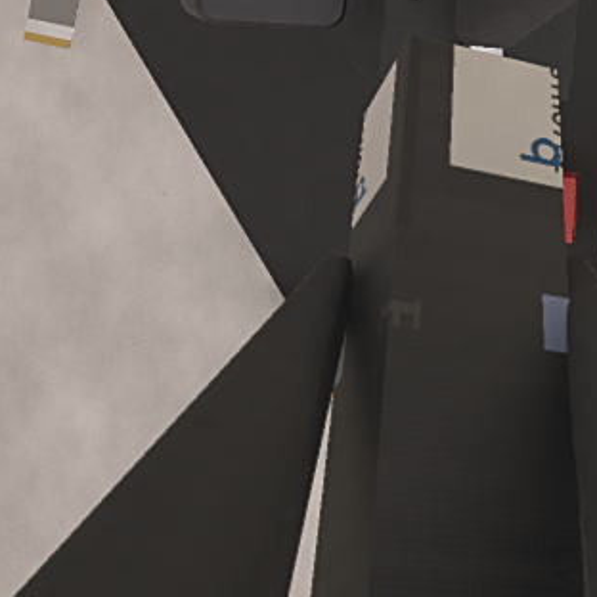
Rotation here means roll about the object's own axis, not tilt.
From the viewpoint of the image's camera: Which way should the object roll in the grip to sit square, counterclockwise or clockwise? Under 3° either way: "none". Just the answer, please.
Counterclockwise
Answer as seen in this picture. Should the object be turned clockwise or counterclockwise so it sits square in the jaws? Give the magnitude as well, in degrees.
Counterclockwise, 22°
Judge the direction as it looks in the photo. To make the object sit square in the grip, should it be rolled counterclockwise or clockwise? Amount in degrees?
Counterclockwise, 22°
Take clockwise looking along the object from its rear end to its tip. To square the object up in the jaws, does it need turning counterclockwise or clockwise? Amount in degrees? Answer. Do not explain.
Counterclockwise, 22°
